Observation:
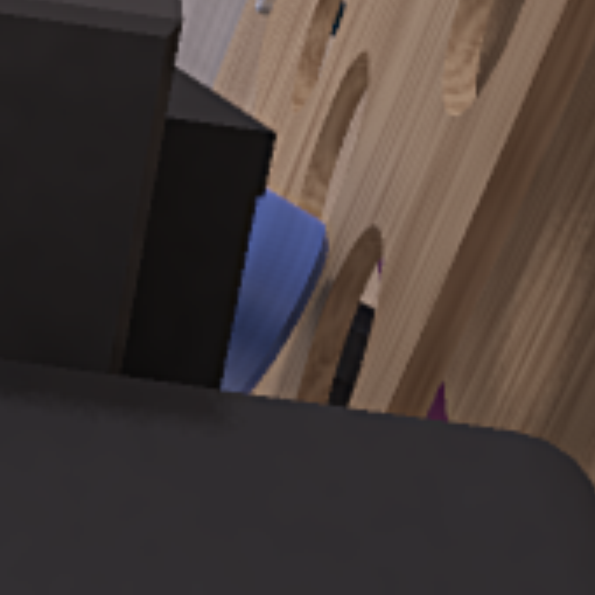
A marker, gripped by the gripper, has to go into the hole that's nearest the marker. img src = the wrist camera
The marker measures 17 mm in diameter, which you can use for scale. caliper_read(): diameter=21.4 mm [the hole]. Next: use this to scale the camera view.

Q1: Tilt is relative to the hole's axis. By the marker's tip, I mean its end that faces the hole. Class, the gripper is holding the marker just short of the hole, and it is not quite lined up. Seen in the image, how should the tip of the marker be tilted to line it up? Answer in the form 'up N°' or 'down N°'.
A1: up 12°
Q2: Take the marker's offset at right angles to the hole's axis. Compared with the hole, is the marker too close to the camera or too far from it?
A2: Too far
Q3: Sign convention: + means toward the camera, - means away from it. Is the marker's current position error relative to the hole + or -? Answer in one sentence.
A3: The error is -.
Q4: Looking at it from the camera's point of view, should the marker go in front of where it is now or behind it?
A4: front
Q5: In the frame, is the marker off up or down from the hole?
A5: up
